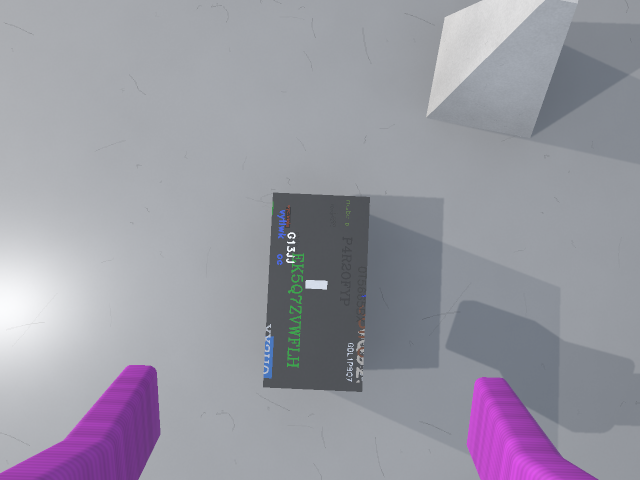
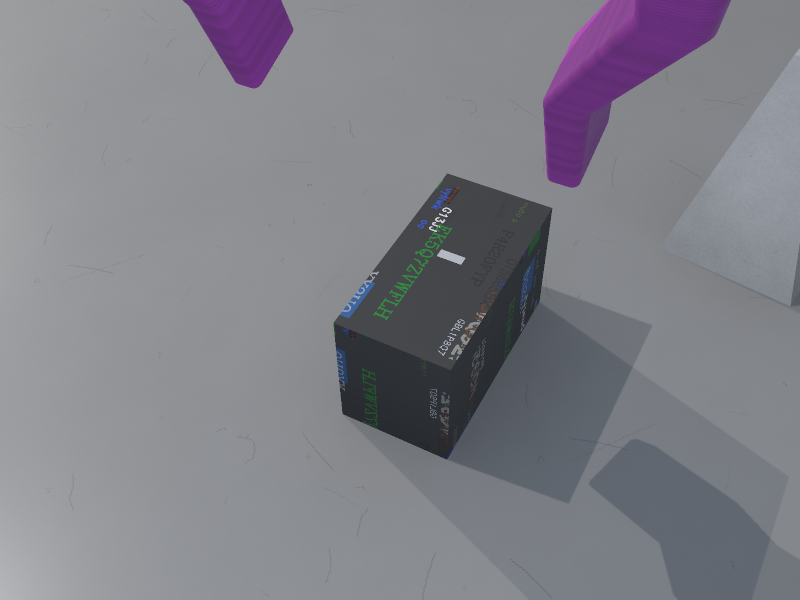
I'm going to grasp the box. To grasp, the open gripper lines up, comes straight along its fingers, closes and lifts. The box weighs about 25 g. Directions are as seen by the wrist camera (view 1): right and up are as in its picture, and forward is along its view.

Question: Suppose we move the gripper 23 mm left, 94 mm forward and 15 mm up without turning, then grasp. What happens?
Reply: A finger hits the box on the way in.

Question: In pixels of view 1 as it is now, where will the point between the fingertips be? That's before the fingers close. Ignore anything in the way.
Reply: (257, 294)
